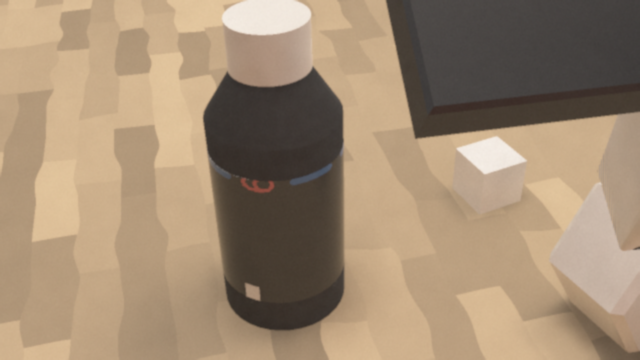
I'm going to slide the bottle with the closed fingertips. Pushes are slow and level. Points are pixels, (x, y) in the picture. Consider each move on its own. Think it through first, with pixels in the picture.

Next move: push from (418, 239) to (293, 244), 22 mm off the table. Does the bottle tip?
Center of mass: (278, 186)
The push is 22 mm up, and the edge of the base is 24 mm past the center of mass.
Tipping takes table friction over about 1.1, and most tables have less.
Answer: No

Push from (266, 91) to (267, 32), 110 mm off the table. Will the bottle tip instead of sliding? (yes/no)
Center of mass: (278, 186)
The push is 110 mm up, and the edge of the base is 24 mm past the center of mass.
Tipping takes table friction over about 0.2, and most tables have more.
Answer: yes
